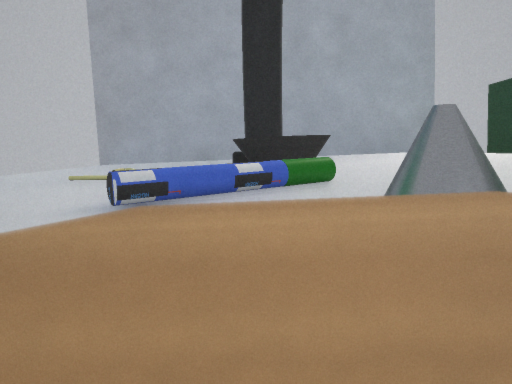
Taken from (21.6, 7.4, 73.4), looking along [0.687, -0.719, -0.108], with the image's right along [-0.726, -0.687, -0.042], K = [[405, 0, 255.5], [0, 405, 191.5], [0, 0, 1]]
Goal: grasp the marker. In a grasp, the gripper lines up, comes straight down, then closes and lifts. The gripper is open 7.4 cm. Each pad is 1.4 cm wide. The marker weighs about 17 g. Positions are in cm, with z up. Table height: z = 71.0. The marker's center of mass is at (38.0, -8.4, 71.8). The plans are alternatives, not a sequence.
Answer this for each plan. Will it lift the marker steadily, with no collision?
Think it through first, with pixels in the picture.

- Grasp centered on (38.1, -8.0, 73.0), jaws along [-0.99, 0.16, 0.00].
Open fingertips: (198, 156) and (274, 154)
Their height above the table: 2.0 cm
Way in: clear.
Between the pads: nothing. They close 0.4 cm short of it.
Answer: No

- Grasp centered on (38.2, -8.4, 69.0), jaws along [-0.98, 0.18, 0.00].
Open fingertips: (207, 218) and (279, 235)
Their height above the table: -2.0 cm
Way in: a finger hits the table at (268, 197).
Answer: No
